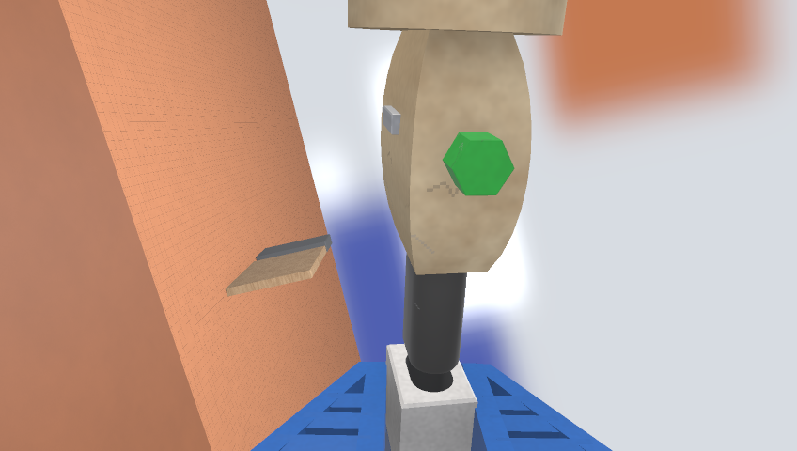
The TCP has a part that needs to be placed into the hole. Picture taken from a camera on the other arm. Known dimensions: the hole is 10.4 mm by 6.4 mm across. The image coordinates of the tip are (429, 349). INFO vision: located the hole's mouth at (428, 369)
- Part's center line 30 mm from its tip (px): (446, 102)
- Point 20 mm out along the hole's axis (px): (437, 249)
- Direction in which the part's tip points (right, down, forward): [-0.03, 0.93, 0.36]
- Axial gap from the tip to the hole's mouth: 11.4 mm
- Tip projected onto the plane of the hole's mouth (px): (424, 422)
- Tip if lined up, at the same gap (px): (433, 304)
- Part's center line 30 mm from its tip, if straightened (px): (447, 102)
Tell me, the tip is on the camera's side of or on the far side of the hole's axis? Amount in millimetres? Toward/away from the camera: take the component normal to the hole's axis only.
Camera's side, 11.2 mm
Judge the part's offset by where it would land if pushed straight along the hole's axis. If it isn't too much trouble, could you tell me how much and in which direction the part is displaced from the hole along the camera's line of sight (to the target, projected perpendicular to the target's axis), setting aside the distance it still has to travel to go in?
11.2 mm toward the camera
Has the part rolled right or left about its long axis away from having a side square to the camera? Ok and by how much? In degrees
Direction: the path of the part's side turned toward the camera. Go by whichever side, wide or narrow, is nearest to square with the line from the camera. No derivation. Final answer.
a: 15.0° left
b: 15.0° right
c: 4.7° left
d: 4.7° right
b
